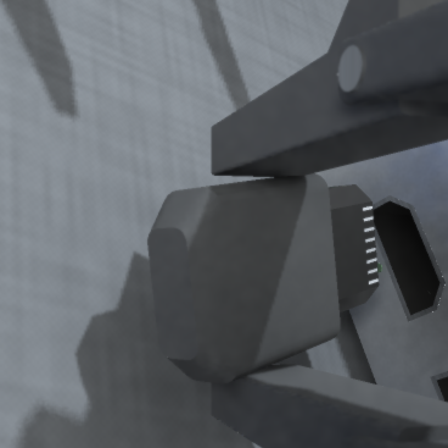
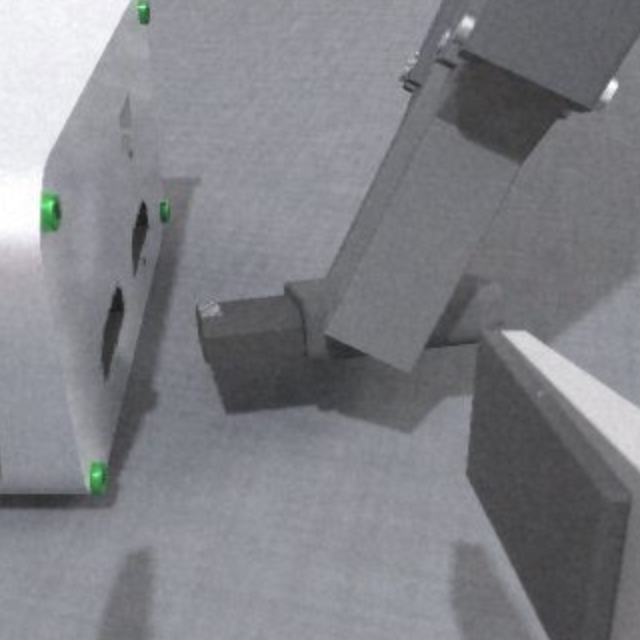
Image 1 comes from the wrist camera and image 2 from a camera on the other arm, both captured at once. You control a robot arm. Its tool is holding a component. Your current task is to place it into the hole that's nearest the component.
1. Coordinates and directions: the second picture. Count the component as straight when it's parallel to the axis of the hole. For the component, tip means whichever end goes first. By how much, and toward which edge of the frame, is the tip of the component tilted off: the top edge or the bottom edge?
5.8° toward the bottom edge
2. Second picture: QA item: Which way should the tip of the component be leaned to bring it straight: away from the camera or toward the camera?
The tip should be leaned 8.1° away from the camera.
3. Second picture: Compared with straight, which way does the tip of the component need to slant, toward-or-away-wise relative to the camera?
Away from the camera
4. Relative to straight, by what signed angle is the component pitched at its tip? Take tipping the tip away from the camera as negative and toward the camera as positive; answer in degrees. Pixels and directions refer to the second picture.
+8.1°
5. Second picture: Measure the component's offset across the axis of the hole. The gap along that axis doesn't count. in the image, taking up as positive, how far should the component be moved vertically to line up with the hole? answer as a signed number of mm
+1 mm
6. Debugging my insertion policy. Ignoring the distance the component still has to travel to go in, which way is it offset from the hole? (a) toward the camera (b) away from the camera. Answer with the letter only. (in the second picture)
a
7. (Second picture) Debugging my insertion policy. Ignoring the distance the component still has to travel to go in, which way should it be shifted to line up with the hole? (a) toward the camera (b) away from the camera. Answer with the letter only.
b
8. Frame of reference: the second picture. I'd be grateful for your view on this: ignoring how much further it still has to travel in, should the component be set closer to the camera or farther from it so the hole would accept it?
farther
